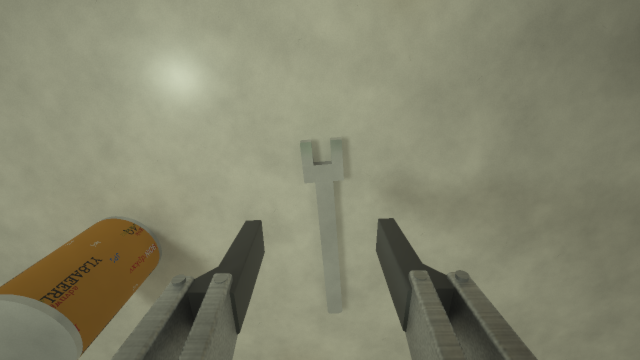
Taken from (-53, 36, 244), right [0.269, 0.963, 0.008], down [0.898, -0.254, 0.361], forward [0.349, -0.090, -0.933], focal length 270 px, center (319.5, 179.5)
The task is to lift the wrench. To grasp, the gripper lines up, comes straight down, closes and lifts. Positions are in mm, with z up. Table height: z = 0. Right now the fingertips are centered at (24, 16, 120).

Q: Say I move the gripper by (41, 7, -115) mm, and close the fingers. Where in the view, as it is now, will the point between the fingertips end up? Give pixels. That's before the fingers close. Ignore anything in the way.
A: (337, 204)

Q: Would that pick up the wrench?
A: Yes.

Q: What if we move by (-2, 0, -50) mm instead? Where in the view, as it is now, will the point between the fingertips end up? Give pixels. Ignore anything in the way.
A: (318, 194)

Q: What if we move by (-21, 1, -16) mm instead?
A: (311, 188)
